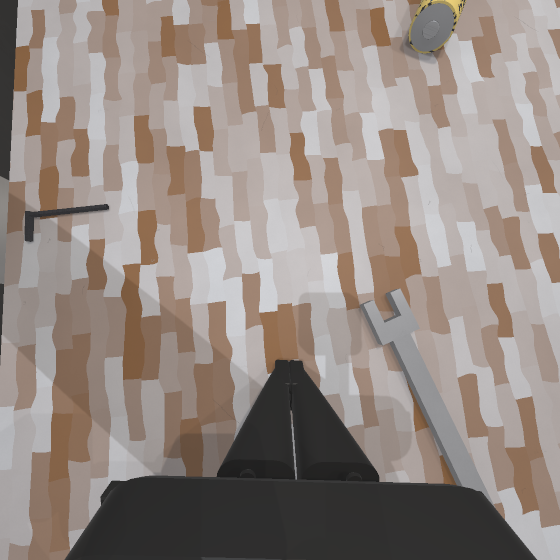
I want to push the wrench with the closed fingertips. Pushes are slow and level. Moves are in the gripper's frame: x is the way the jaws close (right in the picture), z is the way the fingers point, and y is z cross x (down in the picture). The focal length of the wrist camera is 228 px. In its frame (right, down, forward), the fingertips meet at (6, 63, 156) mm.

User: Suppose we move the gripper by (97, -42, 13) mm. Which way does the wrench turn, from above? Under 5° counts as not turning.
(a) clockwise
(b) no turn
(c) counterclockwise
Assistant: a

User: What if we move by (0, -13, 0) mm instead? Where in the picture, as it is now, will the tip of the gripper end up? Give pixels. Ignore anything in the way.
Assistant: (289, 353)
